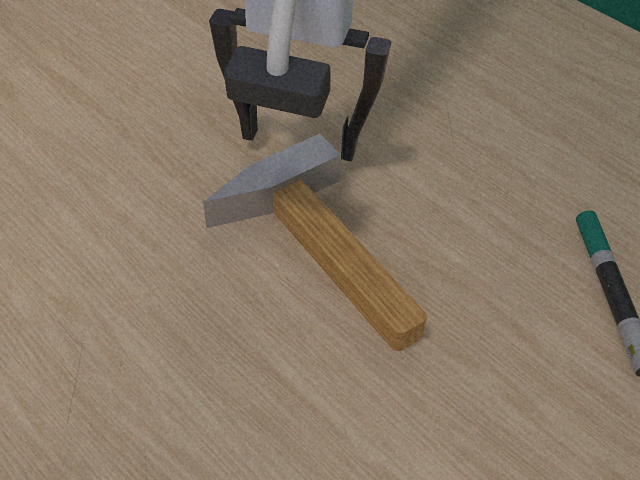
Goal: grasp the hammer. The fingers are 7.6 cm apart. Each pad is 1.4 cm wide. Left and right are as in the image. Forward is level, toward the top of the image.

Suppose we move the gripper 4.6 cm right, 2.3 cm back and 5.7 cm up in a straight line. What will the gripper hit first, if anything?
Nothing
